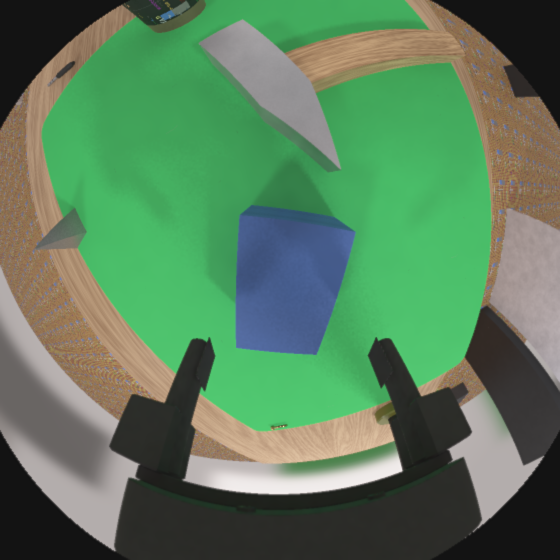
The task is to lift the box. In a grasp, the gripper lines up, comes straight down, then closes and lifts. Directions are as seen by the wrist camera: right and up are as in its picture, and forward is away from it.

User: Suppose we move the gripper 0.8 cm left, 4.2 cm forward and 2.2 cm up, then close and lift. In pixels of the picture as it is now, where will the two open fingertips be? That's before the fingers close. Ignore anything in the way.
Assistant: (219, 299) and (338, 301)

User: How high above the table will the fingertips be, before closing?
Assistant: 2.3 cm

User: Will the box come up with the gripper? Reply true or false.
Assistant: true
